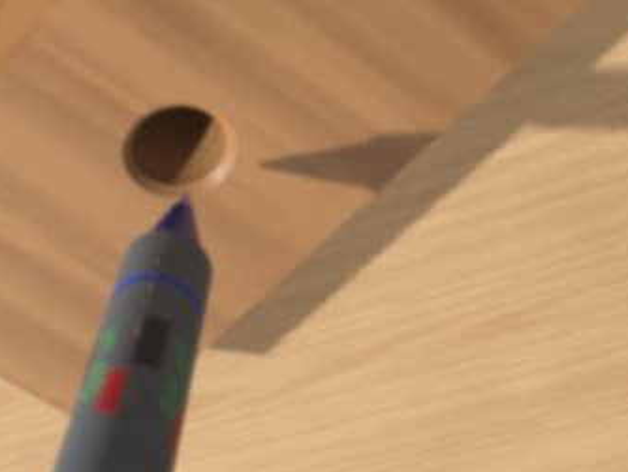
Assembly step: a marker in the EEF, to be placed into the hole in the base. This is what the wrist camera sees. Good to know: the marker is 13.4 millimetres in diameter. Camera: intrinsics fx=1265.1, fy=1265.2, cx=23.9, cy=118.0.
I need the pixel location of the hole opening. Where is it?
(179, 151)
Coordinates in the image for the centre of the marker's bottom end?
(186, 195)
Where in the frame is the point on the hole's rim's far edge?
(186, 189)
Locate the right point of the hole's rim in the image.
(227, 142)
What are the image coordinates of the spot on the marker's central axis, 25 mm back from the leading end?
(167, 270)
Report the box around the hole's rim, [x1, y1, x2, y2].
[131, 110, 227, 190]
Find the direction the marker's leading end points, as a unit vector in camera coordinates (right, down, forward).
[0.23, -0.39, 0.89]
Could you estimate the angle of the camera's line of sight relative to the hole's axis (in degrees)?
34.3
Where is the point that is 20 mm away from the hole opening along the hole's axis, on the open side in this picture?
(192, 220)
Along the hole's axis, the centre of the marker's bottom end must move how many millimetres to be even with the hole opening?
11.9 mm
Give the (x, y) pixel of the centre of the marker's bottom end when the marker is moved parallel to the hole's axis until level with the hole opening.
(179, 155)
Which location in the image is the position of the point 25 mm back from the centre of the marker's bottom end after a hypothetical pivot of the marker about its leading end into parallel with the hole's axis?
(205, 293)
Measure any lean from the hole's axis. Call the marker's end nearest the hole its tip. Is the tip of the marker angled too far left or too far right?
Too far right
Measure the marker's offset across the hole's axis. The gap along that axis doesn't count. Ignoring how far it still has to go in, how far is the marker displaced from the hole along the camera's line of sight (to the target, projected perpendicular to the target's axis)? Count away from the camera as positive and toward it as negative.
+0.9 mm
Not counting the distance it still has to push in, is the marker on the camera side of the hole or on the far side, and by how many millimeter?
On the far side, 0.9 mm.
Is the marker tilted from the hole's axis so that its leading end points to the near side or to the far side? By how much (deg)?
11.4° to the far side
